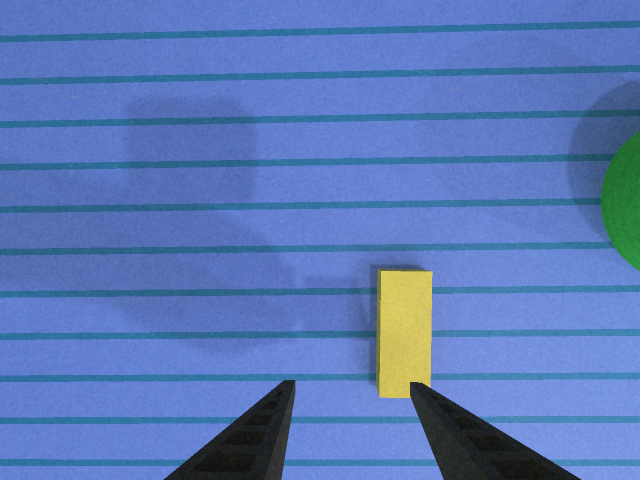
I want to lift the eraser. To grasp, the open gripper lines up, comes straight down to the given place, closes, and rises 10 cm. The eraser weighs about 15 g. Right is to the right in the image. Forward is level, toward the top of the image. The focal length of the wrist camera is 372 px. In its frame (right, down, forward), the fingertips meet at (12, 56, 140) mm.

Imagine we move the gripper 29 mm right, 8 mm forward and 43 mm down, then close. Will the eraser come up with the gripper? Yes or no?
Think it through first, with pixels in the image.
Open fingertips: (362, 334) and (450, 335)
Their height above the table: 6 mm
Way in: clear.
The fingers overlap it by 7 mm from their tips.
Width at the pads: 23 mm
Once gripped, the pads press on it head-on.
Weight: about 15 g
Center of mass: (402, 331), 2 mm horizontally from the middle of where it's gripped
The pads can hold that.
Answer: Yes

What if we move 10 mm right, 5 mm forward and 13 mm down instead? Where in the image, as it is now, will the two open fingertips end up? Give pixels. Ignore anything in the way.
(321, 363) and (426, 364)

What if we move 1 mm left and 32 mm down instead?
(300, 358) and (393, 360)
